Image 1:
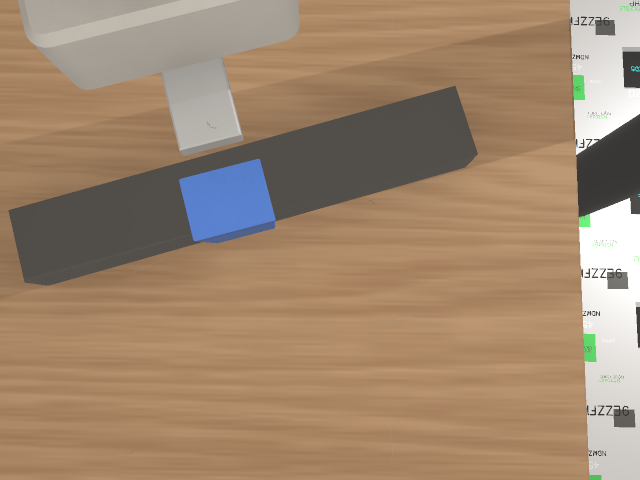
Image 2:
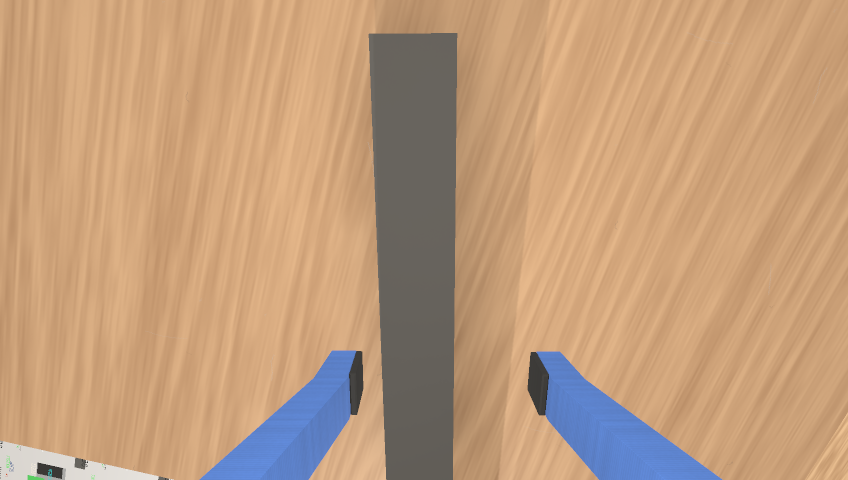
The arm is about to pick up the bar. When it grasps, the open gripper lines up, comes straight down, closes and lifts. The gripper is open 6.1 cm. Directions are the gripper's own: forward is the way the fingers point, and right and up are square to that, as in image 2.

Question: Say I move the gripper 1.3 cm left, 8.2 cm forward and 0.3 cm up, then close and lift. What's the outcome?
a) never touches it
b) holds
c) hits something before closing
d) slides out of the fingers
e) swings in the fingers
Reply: b
